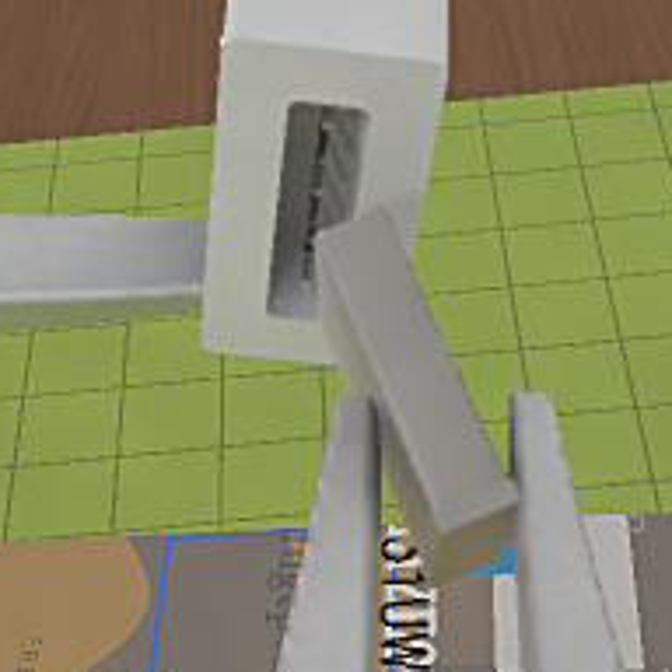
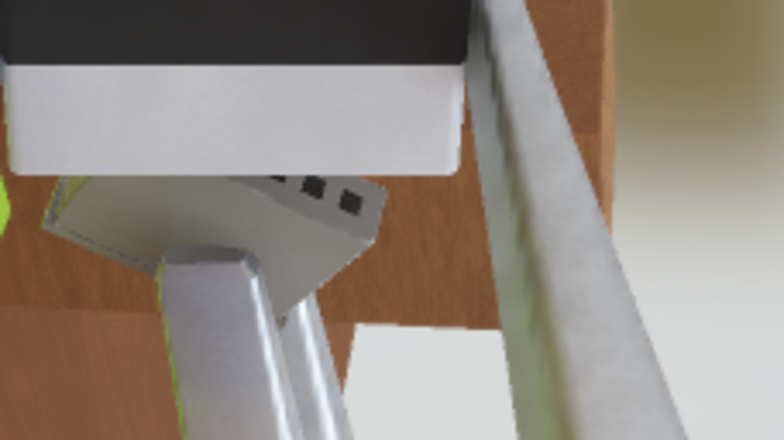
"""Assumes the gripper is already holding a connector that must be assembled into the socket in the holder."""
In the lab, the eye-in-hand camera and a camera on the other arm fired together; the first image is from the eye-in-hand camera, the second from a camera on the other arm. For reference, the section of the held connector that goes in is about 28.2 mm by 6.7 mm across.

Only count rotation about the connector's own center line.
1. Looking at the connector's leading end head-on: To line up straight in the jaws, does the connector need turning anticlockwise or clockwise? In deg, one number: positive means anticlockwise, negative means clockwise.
-3
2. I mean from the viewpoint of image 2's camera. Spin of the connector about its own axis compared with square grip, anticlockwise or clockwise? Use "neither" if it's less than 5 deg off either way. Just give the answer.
neither
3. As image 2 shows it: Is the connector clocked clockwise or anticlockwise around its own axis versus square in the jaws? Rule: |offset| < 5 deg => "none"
none
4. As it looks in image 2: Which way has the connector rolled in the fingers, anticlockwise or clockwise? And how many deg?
anticlockwise, 3 deg
